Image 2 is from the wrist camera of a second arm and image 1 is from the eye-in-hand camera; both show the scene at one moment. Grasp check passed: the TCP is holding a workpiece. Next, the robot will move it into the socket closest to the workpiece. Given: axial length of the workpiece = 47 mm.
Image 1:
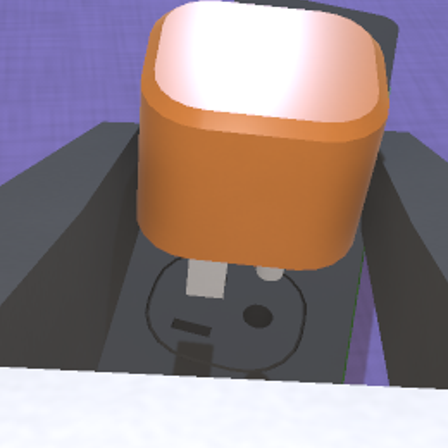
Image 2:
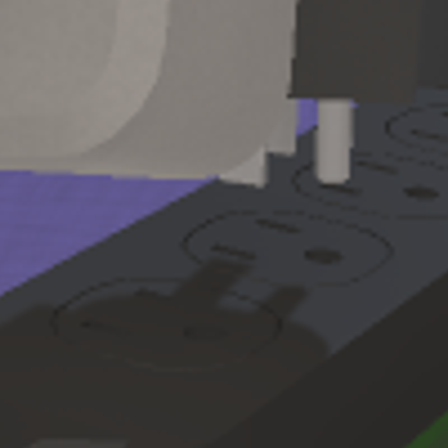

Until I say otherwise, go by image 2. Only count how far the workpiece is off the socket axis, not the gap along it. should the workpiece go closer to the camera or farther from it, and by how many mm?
farther from the camera, 1.0 mm
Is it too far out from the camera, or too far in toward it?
Too far in toward the camera, 1.0 mm.
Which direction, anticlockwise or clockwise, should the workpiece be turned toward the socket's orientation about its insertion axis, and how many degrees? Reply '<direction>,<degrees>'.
clockwise,10.2
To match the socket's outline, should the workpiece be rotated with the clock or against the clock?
with
